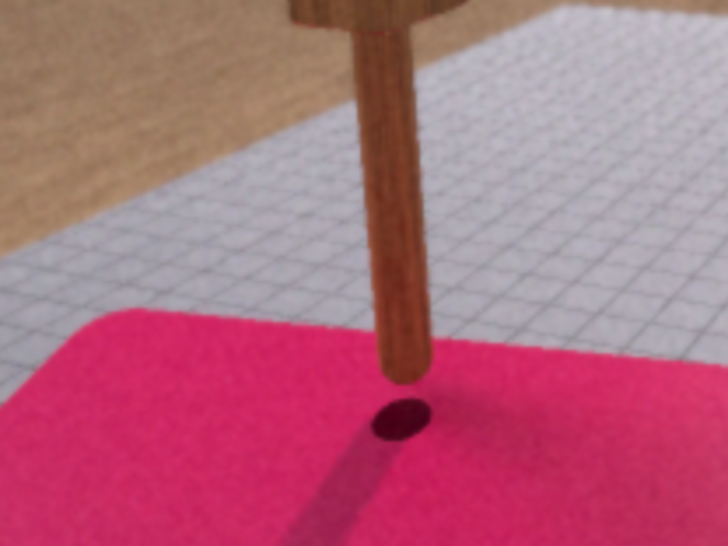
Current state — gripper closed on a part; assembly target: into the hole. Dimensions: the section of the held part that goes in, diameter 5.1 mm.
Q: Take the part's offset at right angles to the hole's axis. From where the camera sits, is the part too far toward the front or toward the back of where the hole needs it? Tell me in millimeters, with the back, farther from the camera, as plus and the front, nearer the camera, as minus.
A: +3.2 mm
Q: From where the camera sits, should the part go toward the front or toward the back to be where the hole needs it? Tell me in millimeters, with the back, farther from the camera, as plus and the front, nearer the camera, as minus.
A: -3.2 mm
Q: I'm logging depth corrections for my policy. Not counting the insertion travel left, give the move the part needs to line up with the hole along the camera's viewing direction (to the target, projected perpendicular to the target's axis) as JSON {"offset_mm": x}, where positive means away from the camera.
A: {"offset_mm": -3.2}
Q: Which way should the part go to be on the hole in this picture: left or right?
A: left
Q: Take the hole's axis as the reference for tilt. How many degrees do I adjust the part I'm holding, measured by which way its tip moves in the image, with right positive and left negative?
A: 4°
